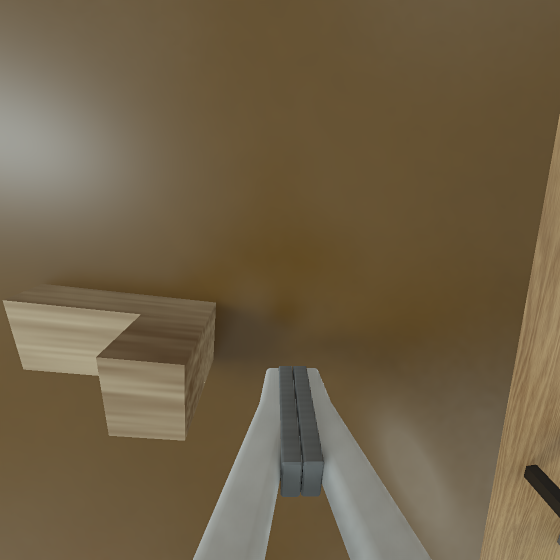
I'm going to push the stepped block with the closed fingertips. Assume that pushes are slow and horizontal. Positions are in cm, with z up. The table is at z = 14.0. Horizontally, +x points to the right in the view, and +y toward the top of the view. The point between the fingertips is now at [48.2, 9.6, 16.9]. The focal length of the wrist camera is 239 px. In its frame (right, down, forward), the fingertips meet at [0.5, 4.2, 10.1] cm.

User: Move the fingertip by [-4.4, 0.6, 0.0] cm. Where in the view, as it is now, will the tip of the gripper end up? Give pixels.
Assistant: [183, 370]

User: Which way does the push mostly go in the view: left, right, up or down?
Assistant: left

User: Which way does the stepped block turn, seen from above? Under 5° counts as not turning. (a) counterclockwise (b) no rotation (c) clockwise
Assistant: b
